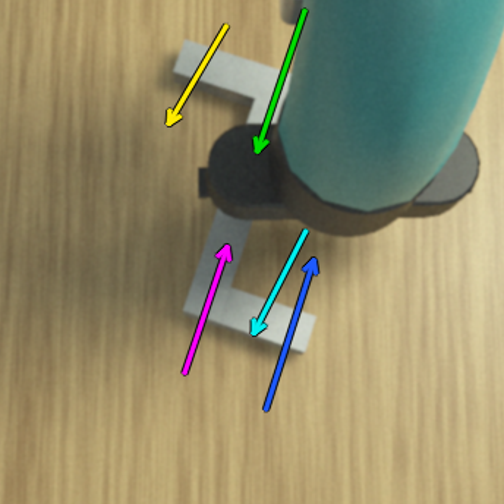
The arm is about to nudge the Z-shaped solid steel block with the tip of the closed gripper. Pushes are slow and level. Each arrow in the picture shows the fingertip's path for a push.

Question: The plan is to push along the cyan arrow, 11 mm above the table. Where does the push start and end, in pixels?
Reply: From (305, 231) to (253, 333)

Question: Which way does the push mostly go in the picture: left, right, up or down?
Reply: down

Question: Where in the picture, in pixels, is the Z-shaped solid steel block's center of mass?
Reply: (242, 194)

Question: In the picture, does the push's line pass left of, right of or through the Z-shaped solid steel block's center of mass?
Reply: Right of it

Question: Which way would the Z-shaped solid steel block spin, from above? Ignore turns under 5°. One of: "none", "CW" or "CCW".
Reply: CW
